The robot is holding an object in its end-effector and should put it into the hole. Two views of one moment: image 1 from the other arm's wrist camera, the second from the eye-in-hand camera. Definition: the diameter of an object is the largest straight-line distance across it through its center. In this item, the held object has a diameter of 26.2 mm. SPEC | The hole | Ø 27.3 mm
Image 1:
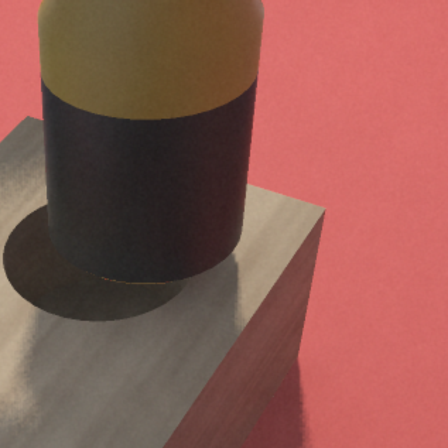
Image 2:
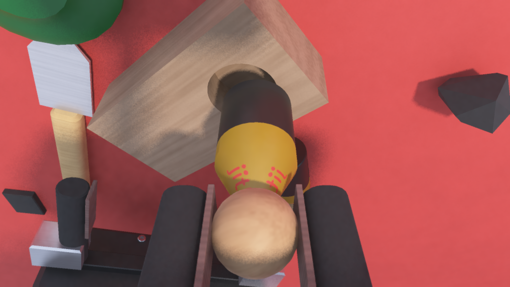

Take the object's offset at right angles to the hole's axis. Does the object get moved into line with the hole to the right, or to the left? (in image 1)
left
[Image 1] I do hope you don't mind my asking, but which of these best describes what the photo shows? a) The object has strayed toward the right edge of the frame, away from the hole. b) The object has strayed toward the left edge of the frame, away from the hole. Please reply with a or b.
a
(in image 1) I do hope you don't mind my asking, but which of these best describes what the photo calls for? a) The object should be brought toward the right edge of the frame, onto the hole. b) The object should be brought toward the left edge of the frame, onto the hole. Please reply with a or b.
b
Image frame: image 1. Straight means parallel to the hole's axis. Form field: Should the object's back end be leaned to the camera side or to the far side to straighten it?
The back end should be leaned 4° to the camera side.
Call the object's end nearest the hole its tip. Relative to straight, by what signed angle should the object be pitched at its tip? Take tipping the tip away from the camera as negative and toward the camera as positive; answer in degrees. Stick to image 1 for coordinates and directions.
-4°
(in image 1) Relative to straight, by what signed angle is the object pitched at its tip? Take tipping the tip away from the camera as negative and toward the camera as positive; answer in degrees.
+4°
